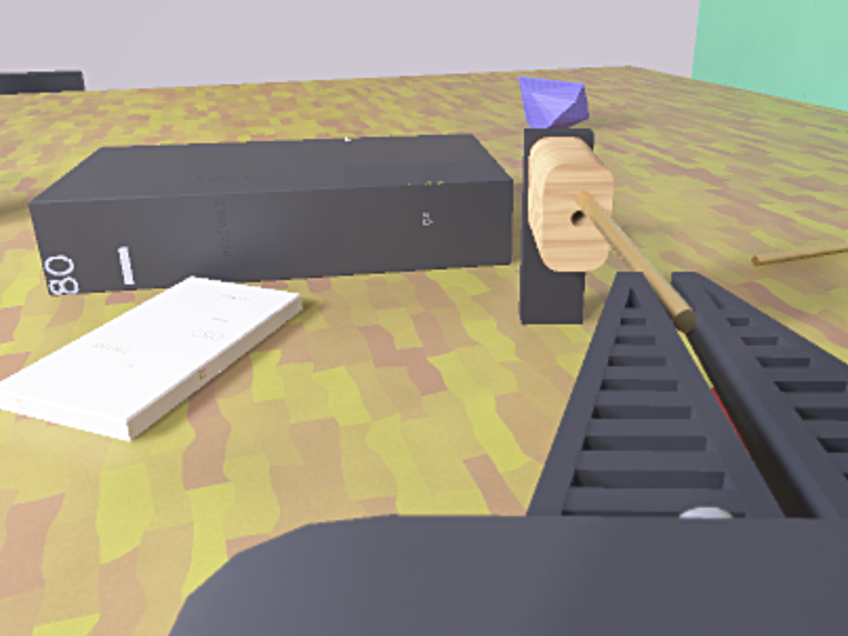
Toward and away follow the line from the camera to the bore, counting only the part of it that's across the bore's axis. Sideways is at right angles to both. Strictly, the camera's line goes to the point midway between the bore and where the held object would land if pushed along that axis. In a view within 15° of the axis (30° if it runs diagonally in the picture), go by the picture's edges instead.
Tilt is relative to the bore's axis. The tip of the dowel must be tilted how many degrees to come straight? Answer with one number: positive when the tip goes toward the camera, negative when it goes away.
-2°

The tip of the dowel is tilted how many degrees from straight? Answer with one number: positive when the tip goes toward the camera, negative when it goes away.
+2°

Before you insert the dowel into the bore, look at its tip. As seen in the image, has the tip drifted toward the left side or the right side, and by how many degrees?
The left side, 3 degrees

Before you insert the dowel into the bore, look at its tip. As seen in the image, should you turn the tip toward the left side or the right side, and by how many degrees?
The right side, 3 degrees

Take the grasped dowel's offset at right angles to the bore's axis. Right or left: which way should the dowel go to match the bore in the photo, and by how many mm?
Left, 3 mm

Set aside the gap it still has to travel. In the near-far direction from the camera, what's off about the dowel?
It's too near the camera.

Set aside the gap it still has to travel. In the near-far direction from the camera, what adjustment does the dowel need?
Move it farther from the camera.

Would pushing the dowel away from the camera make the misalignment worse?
No
